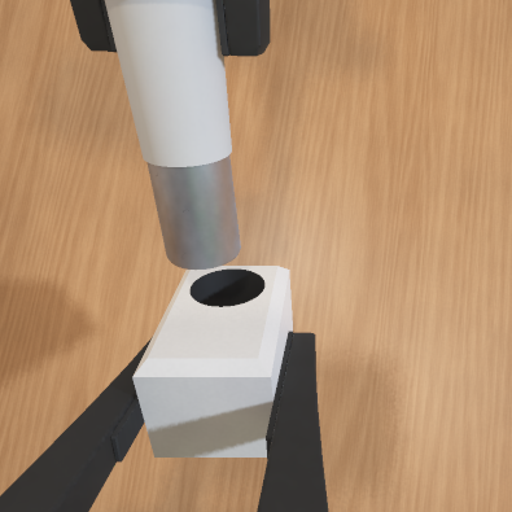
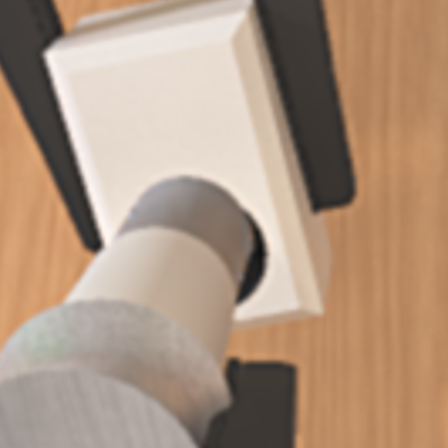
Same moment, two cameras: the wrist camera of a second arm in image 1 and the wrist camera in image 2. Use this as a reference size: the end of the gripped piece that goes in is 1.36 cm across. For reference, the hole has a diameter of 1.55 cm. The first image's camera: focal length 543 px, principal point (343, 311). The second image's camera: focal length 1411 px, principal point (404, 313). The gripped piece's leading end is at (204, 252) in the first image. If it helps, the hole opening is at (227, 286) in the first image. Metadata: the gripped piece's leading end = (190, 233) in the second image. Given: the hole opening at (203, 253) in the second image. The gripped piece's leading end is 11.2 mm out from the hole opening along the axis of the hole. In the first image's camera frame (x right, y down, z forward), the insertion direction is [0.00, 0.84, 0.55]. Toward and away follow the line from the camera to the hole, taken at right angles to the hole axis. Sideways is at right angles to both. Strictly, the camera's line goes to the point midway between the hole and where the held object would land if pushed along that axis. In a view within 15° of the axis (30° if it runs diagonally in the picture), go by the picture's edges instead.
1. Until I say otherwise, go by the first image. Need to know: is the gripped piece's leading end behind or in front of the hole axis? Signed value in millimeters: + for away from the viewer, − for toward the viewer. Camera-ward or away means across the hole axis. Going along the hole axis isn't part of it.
-5.8
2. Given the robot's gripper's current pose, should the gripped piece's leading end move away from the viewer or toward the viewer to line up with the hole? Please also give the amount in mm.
away, 5.8 mm
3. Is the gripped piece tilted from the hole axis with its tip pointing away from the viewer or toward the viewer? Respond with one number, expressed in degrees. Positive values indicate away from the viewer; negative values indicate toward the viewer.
+1
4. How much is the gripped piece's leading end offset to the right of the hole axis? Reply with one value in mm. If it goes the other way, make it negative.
-3.5
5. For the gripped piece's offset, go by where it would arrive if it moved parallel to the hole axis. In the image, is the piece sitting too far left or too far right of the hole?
Left
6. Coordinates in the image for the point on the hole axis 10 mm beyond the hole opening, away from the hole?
(221, 243)
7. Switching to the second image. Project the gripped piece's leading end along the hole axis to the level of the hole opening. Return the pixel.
(204, 199)
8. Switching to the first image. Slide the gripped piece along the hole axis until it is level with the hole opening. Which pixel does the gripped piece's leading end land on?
(212, 303)
